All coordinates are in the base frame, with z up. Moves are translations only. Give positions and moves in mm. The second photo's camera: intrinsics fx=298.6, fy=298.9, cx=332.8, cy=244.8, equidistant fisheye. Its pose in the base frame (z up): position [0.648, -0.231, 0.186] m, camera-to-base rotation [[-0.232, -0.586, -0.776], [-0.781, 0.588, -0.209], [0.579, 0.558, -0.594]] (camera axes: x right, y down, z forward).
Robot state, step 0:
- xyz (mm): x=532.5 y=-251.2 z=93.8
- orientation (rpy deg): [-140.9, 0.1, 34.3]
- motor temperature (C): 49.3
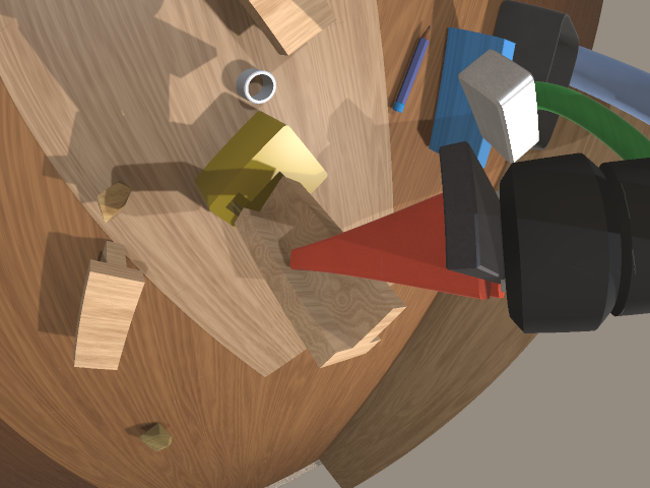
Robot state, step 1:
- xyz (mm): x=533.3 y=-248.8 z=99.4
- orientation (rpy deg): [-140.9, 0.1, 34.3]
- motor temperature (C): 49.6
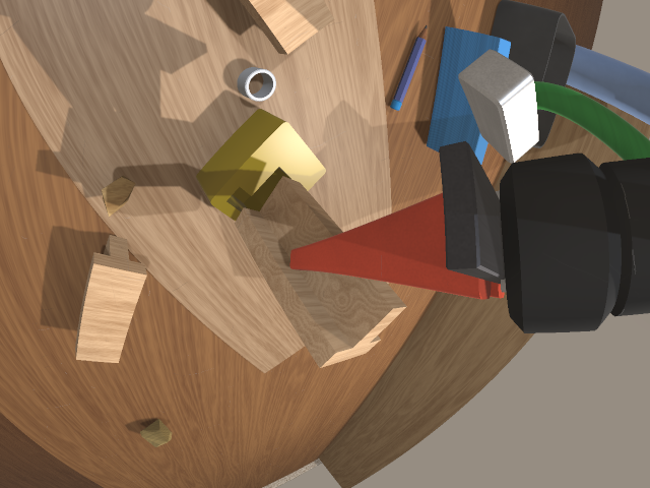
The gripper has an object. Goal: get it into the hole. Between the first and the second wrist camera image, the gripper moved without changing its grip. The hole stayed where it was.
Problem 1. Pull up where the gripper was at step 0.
x=532.5 y=-251.2 z=93.8
